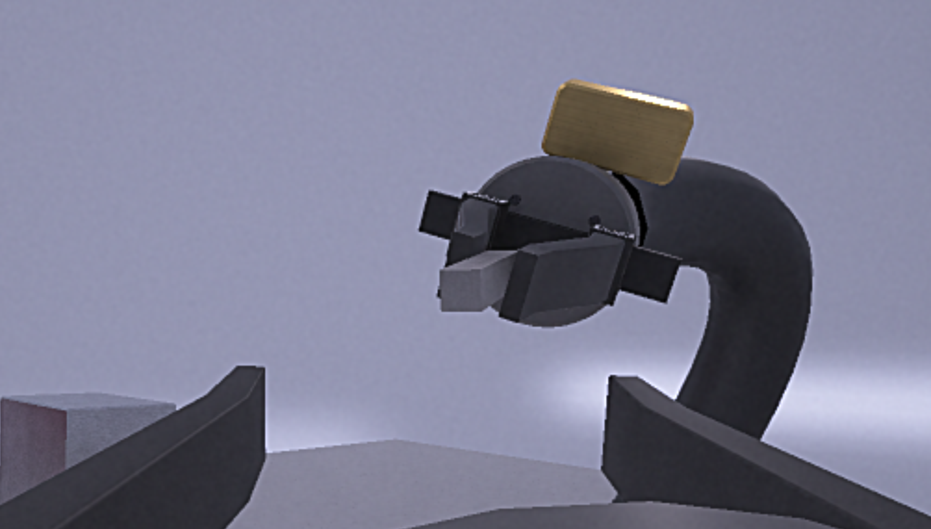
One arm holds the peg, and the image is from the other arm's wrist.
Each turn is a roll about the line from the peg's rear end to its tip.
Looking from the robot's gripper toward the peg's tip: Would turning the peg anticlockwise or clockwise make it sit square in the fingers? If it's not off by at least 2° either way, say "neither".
anticlockwise
